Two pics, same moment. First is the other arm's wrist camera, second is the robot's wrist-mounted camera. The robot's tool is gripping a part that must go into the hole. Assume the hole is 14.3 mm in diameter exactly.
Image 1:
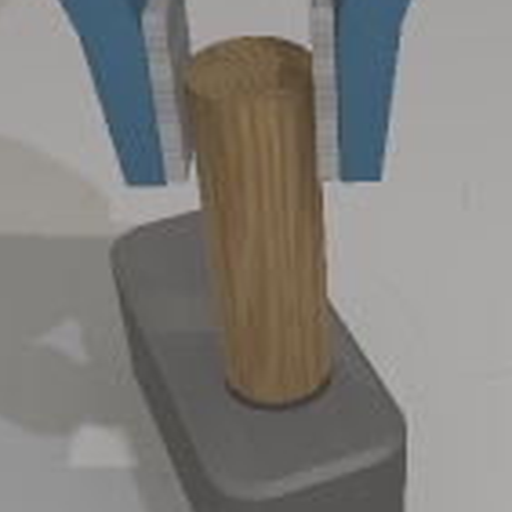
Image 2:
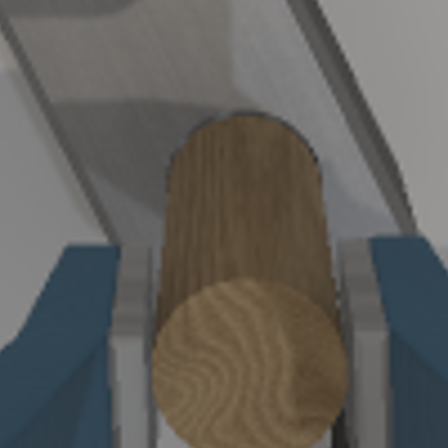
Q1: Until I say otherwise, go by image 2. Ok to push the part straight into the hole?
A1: Yes. It's lined up and straight, so guide it straight in.
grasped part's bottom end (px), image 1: (277, 364)
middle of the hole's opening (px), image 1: (278, 372)
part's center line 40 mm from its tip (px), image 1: (251, 90)
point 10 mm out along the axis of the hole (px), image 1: (273, 314)
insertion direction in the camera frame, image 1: [0.05, 0.72, 0.69]
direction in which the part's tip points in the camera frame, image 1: [0.05, 0.72, 0.69]
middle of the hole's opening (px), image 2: (244, 185)
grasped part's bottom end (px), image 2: (244, 189)
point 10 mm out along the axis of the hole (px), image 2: (245, 219)
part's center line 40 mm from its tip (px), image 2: (248, 359)
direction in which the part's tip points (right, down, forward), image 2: [0.07, -0.15, 0.99]
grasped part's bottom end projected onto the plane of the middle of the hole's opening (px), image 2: (244, 185)
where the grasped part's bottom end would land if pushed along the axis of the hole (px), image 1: (278, 372)
